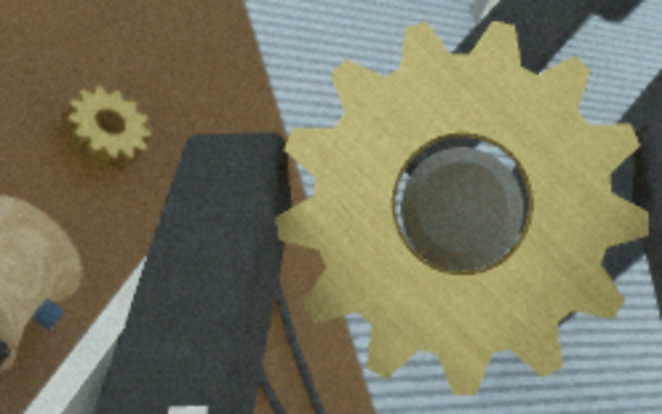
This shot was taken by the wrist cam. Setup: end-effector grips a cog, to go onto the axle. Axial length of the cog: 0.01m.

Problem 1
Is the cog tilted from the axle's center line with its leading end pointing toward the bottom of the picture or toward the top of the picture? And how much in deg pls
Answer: up, 6°
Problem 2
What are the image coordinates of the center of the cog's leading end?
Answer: (462, 203)
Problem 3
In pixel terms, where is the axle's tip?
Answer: (462, 206)
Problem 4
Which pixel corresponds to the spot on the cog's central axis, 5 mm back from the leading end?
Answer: (462, 203)
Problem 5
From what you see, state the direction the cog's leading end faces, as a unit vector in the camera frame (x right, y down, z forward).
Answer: [0.02, 0.13, 0.99]
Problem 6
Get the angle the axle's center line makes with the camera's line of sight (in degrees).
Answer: 6°
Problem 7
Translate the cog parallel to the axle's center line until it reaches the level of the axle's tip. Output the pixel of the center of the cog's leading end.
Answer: (462, 208)
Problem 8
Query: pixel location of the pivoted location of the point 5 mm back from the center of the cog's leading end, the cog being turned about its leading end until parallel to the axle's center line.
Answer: (462, 198)
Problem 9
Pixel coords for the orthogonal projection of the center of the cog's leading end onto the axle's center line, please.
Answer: (462, 201)
